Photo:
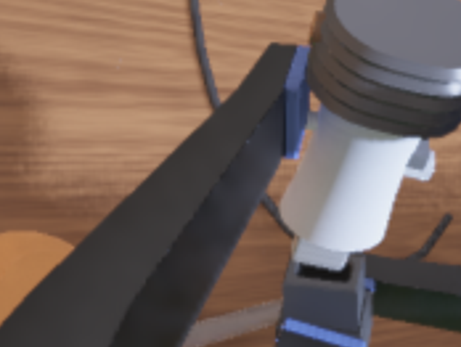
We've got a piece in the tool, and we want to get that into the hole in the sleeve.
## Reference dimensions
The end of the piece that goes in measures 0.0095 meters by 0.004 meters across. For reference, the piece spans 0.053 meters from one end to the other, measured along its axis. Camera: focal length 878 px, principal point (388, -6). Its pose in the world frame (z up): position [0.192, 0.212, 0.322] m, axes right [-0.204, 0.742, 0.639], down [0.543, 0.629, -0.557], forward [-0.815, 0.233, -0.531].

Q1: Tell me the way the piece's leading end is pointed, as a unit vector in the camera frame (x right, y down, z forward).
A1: [-0.30, 0.81, 0.51]
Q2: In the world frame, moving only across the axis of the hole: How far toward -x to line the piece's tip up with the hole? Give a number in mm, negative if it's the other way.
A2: 3.7
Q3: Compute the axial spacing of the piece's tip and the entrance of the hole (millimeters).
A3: 7.5 mm
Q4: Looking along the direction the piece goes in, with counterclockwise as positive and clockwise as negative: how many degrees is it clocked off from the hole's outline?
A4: 8°
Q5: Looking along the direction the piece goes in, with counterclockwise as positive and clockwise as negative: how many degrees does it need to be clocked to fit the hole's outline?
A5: -8°
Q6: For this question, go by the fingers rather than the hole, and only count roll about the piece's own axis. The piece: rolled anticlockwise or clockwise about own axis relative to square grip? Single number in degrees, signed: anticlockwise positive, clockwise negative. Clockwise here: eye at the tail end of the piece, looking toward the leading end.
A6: 3
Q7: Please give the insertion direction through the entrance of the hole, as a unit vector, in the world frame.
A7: [0.00, 0.63, -0.78]
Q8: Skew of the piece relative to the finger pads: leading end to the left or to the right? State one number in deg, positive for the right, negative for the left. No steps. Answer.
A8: -15
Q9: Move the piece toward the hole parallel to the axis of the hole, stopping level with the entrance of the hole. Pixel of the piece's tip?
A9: (317, 284)
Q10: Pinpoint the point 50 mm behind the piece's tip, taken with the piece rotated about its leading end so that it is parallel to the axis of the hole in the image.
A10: (310, 30)
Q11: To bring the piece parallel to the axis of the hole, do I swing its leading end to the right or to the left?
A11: right
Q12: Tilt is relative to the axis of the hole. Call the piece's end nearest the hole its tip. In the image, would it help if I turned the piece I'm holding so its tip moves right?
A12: Yes
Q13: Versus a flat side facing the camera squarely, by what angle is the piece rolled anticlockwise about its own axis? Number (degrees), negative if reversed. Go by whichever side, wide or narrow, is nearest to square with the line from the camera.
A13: 13
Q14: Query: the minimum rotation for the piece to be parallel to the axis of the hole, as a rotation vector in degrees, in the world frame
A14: [15, 4, 3]
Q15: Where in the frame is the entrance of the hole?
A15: (324, 268)
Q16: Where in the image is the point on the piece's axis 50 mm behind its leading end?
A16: (404, 36)
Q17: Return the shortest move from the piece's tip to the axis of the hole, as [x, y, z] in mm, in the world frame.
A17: [-3.7, 0.2, 0.2]
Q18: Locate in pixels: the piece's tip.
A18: (316, 256)
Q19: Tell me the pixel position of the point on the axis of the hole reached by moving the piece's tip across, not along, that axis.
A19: (323, 241)
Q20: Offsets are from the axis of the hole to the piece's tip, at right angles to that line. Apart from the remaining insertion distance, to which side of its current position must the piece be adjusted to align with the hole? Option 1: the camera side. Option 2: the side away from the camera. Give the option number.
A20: 2
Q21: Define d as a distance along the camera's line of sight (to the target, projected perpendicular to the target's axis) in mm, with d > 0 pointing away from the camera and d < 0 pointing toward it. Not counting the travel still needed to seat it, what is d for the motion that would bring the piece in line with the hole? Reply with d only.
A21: 3.4
